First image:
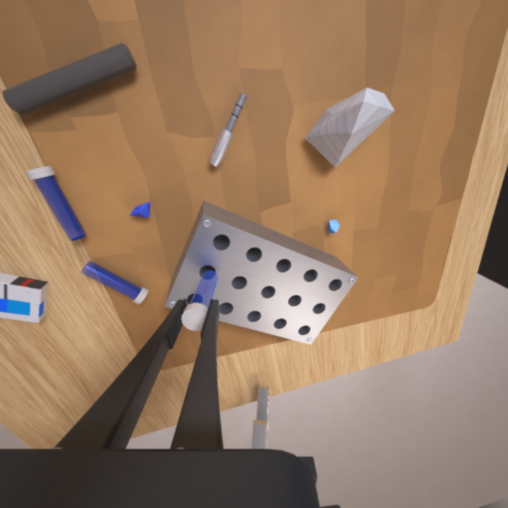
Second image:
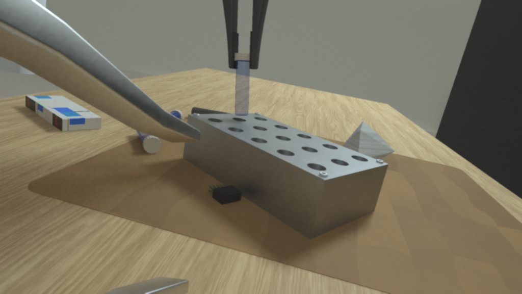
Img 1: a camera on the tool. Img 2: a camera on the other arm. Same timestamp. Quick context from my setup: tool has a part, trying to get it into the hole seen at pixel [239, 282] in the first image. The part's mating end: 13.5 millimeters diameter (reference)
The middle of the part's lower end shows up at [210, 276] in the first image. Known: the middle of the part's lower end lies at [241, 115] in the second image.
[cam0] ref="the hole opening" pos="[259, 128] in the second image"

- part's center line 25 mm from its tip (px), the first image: [205, 291]
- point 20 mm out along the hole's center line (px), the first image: [242, 295]
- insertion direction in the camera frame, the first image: [-0.18, -0.43, 0.88]
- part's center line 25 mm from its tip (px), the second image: [242, 89]
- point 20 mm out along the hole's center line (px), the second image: [263, 107]
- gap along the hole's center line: 0.0053 m
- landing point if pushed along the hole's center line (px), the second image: [240, 120]
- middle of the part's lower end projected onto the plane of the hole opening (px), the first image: [210, 273]

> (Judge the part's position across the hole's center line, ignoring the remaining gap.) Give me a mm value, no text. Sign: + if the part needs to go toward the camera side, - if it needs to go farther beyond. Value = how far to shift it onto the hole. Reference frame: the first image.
-13.8

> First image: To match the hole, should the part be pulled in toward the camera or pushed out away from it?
Pushed out

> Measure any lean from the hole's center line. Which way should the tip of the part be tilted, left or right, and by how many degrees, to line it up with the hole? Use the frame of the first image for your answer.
Left, 9.8 degrees

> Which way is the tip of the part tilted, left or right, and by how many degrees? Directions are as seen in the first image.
Right, 9.8 degrees

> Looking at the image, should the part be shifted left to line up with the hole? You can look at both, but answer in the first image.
No

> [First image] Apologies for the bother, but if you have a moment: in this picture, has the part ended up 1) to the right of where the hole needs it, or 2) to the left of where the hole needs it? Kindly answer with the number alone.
2

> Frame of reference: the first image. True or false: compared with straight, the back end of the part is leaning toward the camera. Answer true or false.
true

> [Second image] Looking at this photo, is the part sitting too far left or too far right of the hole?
It's sitting too far left.

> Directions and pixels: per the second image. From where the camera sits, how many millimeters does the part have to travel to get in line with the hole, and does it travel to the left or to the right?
19.9 mm, to the right

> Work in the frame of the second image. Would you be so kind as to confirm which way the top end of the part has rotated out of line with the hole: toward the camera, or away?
Away
